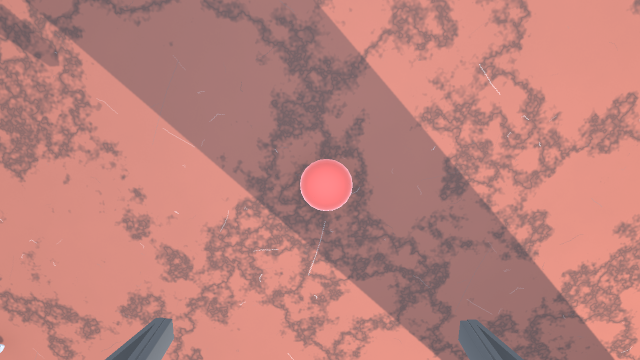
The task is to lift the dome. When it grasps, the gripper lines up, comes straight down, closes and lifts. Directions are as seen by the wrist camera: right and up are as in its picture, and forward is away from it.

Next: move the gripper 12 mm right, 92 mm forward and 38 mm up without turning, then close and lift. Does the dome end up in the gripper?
No
